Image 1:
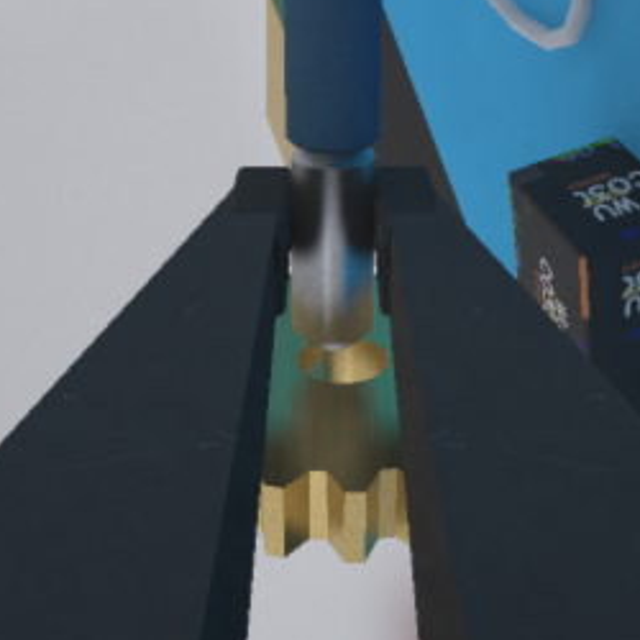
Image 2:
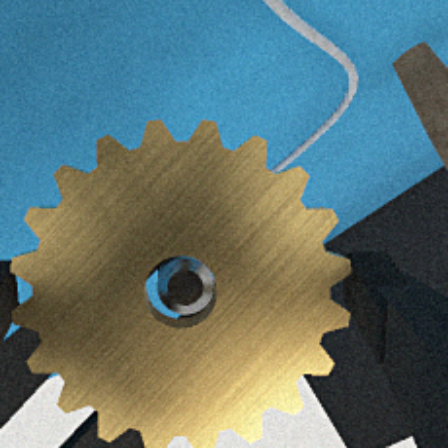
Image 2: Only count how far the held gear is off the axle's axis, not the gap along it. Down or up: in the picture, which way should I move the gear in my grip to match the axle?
down

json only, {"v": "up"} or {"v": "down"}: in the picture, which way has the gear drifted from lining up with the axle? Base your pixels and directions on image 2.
{"v": "up"}

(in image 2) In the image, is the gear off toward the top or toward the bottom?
Top

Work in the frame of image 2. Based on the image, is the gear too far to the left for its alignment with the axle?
Yes
